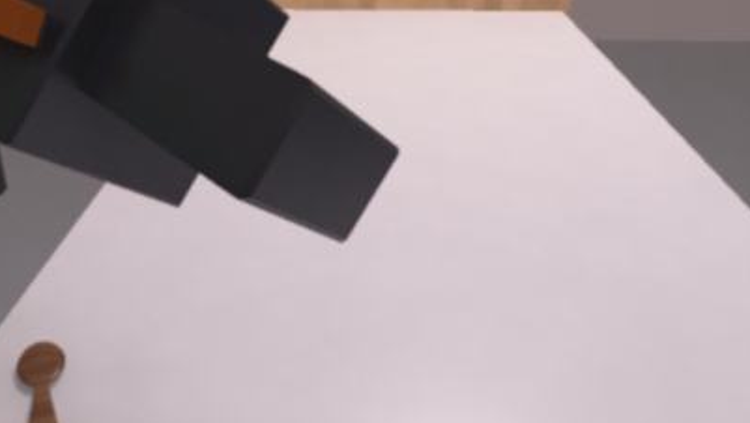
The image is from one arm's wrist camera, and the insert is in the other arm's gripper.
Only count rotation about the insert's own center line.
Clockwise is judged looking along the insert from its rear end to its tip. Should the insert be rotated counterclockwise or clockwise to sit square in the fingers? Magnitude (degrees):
Clockwise, 10°
